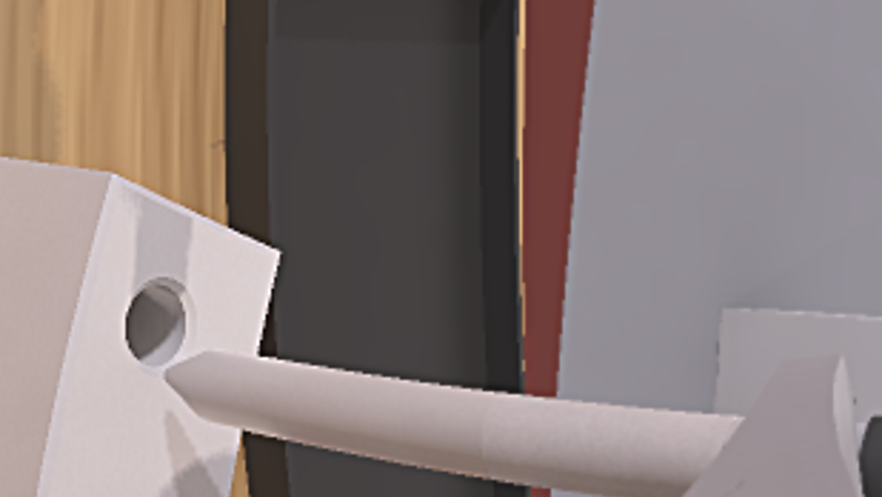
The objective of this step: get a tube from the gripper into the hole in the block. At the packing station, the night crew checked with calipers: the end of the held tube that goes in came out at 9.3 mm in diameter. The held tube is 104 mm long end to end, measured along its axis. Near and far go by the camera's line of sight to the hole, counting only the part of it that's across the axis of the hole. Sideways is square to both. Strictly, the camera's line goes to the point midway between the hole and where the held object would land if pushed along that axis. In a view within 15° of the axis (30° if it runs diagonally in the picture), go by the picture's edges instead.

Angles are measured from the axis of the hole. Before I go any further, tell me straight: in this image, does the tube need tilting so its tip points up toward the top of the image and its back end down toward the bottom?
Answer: Yes
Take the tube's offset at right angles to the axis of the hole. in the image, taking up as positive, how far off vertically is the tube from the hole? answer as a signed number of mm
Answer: -5.9 mm
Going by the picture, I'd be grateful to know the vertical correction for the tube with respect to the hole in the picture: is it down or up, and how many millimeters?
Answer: Up, 5.9 mm
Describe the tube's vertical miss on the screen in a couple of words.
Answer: Too far down
